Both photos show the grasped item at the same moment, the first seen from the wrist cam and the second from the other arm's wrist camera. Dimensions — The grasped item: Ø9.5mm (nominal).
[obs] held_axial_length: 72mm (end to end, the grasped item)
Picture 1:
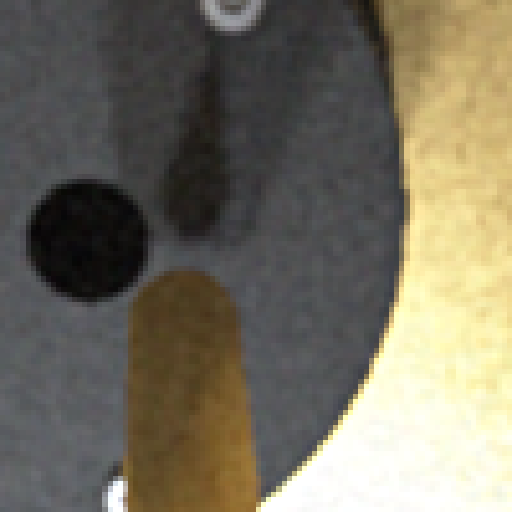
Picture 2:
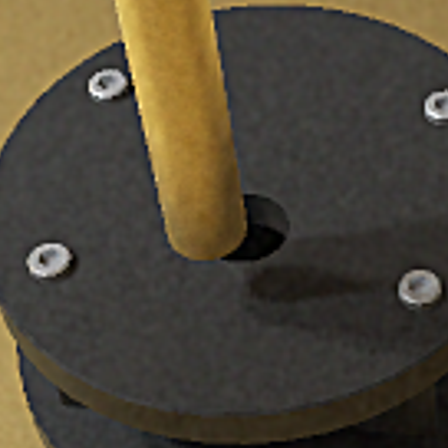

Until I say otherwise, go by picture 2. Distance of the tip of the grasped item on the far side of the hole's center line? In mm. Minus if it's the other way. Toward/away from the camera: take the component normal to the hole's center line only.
-8.8
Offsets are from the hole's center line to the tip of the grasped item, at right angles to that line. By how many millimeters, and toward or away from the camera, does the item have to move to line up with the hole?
8.8 mm away from the camera.
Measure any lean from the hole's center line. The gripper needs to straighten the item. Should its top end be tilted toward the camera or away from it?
away
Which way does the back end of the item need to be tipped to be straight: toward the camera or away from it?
The back end needs to be tipped away from the camera.
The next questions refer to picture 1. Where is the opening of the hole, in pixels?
(87, 242)
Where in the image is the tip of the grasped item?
(183, 318)
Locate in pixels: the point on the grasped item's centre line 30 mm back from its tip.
(189, 451)
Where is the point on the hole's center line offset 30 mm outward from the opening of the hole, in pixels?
(48, 351)
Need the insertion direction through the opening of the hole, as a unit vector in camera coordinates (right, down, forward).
[0.05, -0.47, 0.88]
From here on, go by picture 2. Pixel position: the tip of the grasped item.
(208, 233)
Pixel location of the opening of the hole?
(244, 227)
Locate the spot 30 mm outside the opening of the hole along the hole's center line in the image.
(222, 61)
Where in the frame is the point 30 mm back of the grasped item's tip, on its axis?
(176, 70)
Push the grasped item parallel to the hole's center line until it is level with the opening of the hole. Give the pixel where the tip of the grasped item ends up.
(216, 286)
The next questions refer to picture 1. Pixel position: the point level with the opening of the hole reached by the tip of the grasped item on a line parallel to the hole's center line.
(189, 282)
